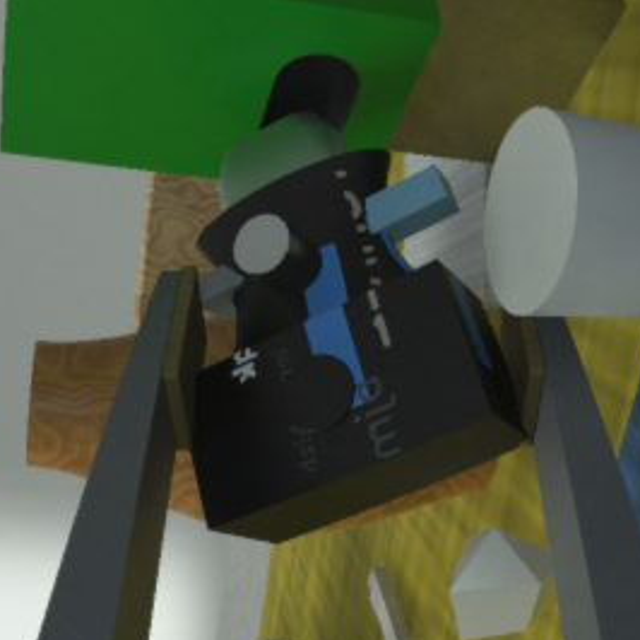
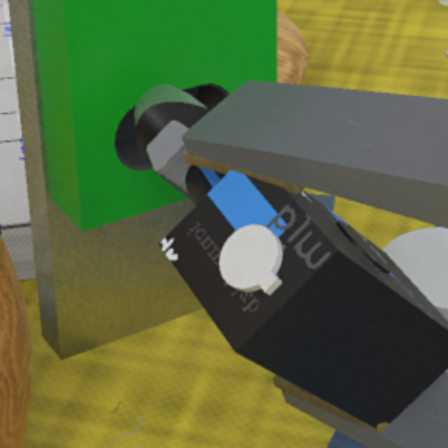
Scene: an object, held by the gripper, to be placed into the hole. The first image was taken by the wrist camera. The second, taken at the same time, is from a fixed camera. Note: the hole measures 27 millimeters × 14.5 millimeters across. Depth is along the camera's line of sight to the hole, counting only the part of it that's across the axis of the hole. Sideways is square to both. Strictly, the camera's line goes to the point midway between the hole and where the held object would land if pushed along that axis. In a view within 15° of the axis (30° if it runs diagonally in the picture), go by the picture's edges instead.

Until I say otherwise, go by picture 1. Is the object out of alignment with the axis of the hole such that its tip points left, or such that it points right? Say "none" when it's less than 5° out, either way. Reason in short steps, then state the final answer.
Tip at [274, 142]
50 mm back along its center line: [344, 387]
If it were straight, that would be at [287, 382]
The difference has a component of 56.6 px right
At about 6.37 px/mm, that's 56.6 / 6.37 = 8.9 mm
Its tail end leans asin(8.9 / 50) = 10° that way, so its tip points left
Final answer: Left

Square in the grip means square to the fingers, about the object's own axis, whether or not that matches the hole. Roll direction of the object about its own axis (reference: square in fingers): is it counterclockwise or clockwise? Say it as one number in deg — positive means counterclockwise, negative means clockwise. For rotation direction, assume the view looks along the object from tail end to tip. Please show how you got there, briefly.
Across its tip, its midline runs from [229, 166] to [320, 117]
Square in the fingers, that would run from [222, 154] to [326, 130]
So it's rolled about 26° counterclockwise
Final answer: 26

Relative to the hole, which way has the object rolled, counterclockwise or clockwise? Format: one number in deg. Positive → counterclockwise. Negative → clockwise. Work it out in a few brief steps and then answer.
Across its tip, its midline runs from [229, 166] to [320, 117]
Matched to the hole, that would run from [262, 174] to [287, 107]
So it's rolled about 46° clockwise
Final answer: -46

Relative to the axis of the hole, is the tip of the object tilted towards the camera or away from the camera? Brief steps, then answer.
If it were straight, the object would be seen about 48° from end-on
It's seen about 54° from end-on
Its tail end leans 54 - 48 = 6° away from the camera, so its tip points towards the camera
Final answer: Towards

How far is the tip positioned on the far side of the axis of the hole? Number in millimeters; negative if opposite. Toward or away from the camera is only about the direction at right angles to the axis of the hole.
2.1

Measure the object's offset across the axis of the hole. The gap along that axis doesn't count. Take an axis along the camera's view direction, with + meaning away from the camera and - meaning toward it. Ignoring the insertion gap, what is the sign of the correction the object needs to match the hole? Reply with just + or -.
-
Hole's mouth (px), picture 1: [308, 109]
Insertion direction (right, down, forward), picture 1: [-0.08, -0.75, 0.66]
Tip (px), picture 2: [172, 116]
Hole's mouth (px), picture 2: [175, 127]
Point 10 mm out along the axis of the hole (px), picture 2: [200, 146]
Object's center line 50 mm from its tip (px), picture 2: [304, 279]
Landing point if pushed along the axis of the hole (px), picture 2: [158, 106]
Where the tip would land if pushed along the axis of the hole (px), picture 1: [273, 119]
